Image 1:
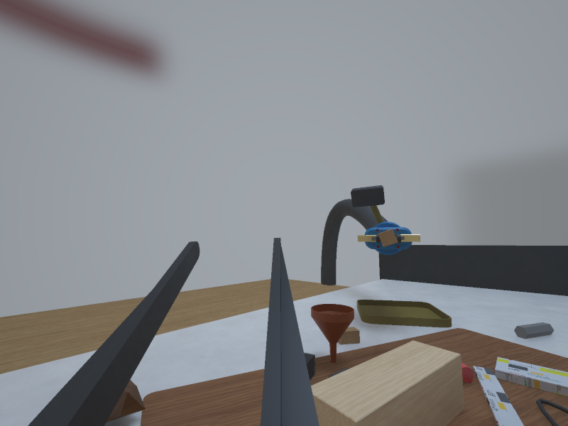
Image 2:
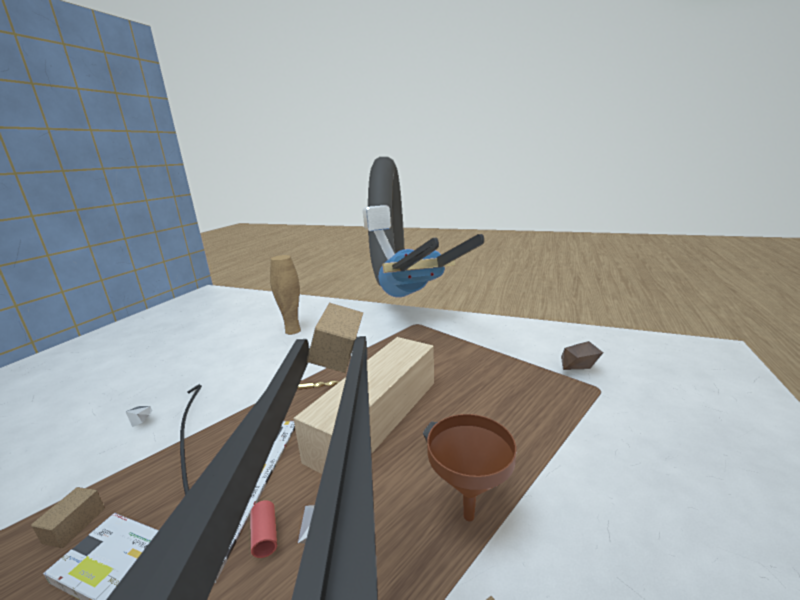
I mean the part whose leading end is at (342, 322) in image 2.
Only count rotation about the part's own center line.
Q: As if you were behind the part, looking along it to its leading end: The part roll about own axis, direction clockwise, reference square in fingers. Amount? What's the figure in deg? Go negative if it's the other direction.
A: 20

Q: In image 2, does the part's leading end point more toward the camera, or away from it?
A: Away
